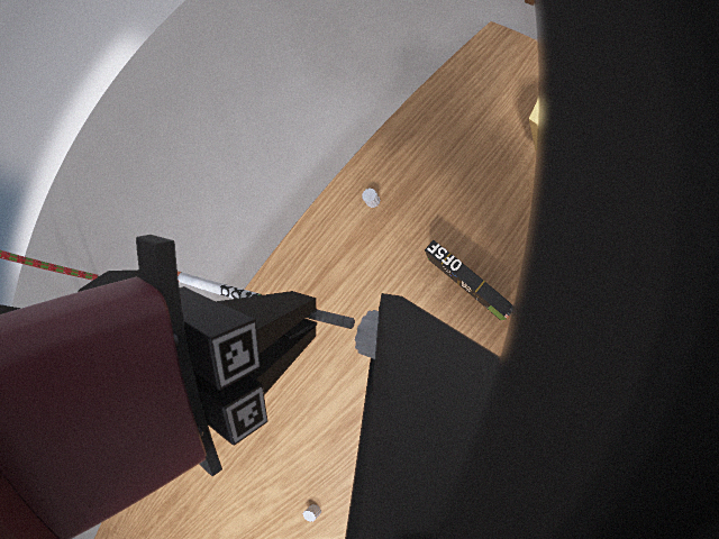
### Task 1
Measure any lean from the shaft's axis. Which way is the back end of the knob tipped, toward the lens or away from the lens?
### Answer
Toward the lens
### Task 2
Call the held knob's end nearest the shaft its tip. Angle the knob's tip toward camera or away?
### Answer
toward
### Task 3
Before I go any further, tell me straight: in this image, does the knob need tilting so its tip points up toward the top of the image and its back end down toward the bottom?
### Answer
No
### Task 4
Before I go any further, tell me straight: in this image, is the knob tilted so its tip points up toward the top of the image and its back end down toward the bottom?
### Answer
Yes
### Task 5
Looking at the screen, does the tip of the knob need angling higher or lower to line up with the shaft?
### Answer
Lower
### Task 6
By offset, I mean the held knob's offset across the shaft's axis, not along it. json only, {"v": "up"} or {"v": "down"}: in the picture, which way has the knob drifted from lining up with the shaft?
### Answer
{"v": "down"}
